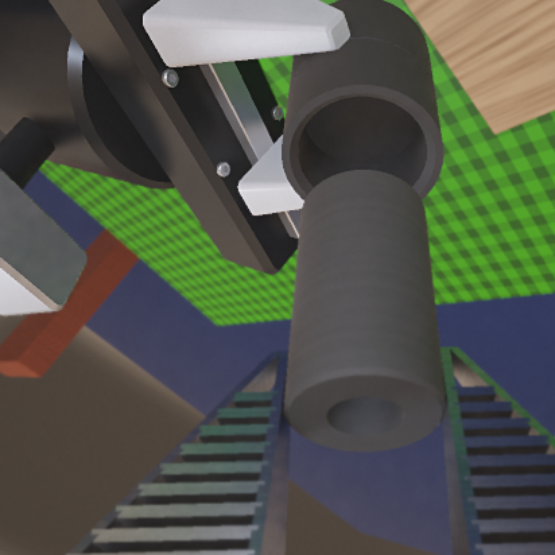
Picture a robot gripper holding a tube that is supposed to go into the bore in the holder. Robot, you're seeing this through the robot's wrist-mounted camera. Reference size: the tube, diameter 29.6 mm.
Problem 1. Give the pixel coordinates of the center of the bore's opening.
[362, 160]

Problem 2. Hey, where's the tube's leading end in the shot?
[363, 221]

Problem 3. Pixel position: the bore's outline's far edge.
[363, 210]

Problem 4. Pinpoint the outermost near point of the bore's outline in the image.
[362, 101]

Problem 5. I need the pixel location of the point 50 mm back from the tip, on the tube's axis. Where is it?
[365, 405]

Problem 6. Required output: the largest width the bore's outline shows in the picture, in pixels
130 px

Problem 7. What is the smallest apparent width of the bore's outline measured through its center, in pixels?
109 px

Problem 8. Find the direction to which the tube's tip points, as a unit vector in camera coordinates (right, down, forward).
[-0.02, -0.79, 0.62]

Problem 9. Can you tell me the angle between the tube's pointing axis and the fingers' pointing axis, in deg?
0°

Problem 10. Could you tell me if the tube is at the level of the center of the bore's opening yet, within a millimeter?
No

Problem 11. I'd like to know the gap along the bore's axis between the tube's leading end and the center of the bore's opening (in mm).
23.4 mm

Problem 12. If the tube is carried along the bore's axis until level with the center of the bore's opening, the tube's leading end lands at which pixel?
[362, 160]

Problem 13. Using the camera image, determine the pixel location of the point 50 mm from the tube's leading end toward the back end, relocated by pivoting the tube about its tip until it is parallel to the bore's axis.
[365, 405]

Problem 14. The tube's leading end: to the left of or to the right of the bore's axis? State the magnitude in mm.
0.0 mm

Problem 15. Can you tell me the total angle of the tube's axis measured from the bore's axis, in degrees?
0°
